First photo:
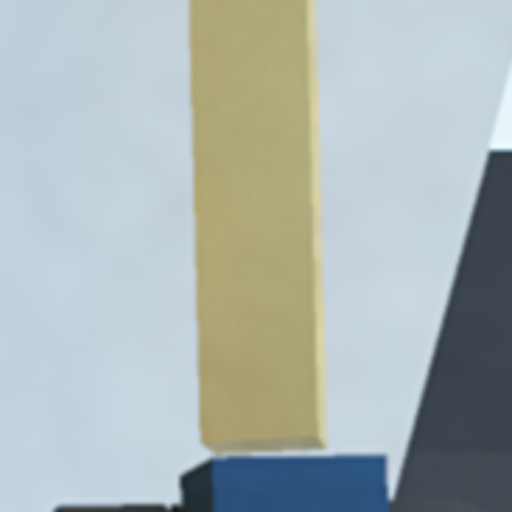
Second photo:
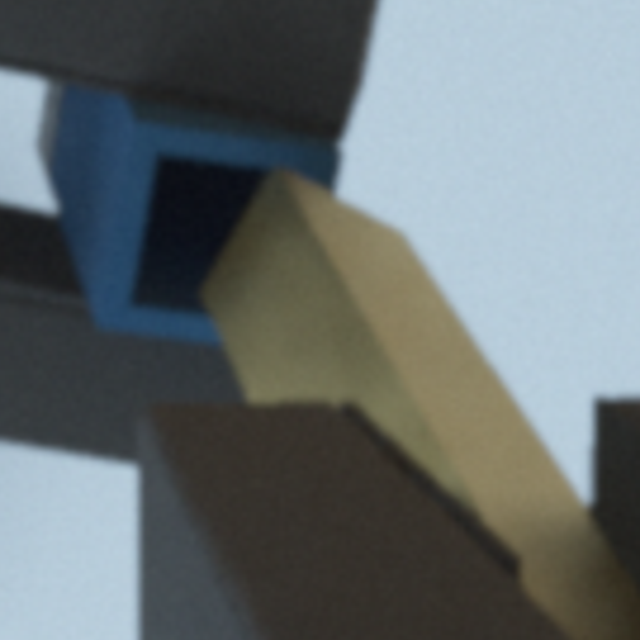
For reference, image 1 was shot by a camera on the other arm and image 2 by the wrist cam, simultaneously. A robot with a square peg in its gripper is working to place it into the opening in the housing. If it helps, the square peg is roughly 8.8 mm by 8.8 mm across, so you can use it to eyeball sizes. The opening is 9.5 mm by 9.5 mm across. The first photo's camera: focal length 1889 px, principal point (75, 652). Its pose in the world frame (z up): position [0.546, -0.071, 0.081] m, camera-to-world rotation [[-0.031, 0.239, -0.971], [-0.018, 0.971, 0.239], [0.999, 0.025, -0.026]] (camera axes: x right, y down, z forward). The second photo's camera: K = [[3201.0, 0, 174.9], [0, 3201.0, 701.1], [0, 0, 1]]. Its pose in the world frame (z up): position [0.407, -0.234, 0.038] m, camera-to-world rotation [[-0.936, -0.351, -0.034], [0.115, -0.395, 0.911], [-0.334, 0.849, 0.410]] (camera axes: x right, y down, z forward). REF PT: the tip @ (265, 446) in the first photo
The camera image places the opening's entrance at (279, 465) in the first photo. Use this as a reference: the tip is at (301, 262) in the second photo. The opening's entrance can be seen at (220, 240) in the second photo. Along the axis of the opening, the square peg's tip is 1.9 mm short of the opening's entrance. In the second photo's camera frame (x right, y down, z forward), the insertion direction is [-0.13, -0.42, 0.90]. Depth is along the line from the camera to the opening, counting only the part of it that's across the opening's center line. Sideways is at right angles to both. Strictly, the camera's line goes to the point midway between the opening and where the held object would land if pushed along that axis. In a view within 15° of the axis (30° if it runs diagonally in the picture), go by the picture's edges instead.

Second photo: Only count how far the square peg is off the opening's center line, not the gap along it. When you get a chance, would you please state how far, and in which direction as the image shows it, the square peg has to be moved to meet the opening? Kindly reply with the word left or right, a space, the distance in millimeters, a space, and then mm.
left 3.6 mm
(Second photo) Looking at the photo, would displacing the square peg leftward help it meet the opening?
Yes
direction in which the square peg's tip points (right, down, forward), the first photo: [0.03, 1.00, -0.01]
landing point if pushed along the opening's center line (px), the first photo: (266, 471)
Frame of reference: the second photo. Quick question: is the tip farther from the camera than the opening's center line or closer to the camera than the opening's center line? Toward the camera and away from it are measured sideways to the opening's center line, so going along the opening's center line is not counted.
farther
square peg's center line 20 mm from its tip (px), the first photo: (258, 182)
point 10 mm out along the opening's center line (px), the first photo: (275, 328)
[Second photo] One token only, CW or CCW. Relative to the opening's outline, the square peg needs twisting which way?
CCW
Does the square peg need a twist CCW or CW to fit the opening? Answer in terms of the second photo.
It needs a 19° twist CCW.
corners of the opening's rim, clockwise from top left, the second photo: (156, 152), (313, 174), (282, 327), (128, 306)
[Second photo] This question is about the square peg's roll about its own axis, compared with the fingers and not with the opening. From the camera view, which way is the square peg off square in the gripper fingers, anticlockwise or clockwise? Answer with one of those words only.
clockwise
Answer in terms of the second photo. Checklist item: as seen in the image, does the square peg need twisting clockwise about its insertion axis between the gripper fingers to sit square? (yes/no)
No
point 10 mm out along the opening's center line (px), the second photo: (246, 293)
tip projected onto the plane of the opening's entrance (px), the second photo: (296, 252)
